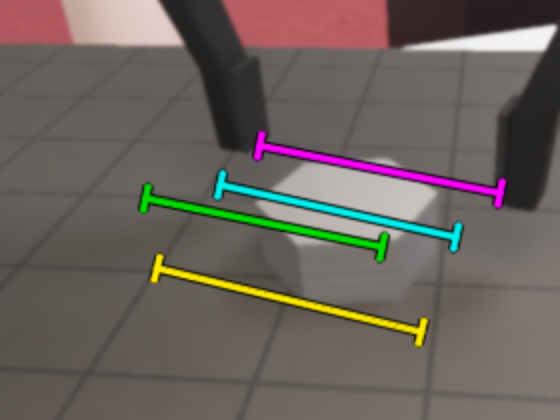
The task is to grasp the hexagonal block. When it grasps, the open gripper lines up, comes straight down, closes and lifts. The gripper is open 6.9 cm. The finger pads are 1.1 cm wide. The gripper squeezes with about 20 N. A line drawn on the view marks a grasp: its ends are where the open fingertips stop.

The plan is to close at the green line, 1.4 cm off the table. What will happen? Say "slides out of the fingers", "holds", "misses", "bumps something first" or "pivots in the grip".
bumps something first
